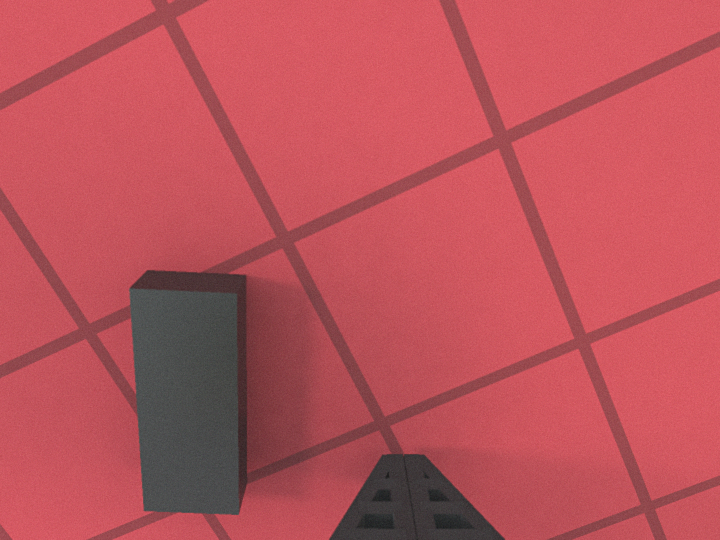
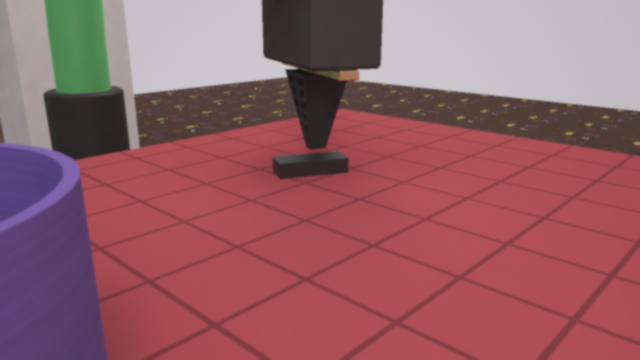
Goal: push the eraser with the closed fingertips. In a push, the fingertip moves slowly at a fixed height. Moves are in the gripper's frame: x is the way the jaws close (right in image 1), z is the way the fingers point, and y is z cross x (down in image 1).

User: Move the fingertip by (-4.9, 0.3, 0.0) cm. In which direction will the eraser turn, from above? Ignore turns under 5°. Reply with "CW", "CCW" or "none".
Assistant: CW
